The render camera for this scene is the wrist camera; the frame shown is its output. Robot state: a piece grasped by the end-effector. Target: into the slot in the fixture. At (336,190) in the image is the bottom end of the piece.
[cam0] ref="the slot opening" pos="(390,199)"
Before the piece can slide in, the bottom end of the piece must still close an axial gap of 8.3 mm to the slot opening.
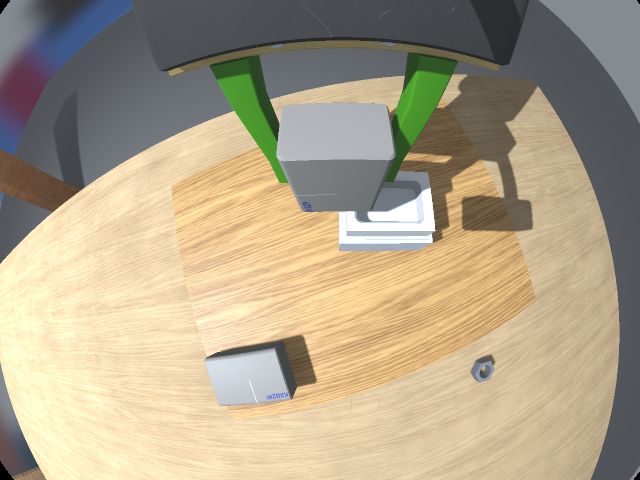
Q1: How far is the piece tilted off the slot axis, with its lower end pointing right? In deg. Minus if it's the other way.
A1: 0.0
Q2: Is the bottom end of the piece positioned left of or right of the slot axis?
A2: left
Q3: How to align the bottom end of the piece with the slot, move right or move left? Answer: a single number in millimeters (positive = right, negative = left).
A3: 34.7
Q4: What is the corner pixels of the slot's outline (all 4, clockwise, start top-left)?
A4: (355,178), (420,180), (425,221), (357,221)
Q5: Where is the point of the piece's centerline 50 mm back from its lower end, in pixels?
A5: (335,146)
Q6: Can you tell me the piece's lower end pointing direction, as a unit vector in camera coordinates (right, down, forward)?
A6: [0.05, 0.20, 0.98]
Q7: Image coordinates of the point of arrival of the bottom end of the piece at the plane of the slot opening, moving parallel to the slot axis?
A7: (336,195)
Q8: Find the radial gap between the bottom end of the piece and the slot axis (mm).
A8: 35.6 mm
